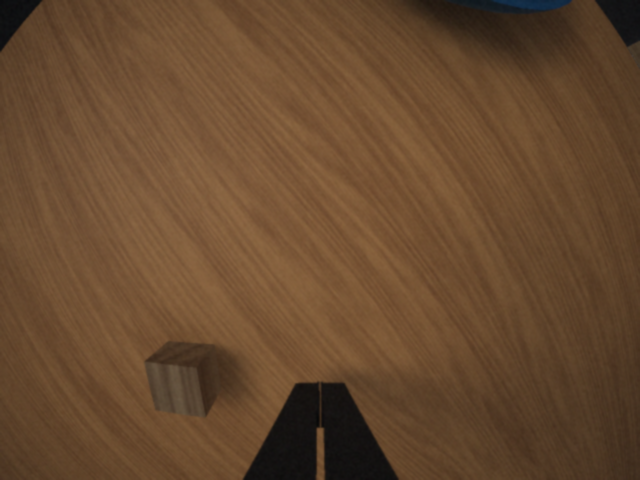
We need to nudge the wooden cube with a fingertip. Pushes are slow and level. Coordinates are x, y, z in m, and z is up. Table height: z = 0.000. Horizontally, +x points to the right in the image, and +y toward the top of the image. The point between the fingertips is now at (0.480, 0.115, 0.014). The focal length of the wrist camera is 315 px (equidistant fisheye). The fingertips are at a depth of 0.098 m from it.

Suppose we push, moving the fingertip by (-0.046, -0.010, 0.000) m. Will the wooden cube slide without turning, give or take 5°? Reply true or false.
false

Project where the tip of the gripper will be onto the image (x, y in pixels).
(194, 402)

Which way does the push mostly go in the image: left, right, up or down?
left

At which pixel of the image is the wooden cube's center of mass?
(185, 377)

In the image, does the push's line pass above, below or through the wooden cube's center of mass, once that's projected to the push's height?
Below it

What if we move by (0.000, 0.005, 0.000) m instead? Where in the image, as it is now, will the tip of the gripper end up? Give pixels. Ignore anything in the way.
(320, 376)
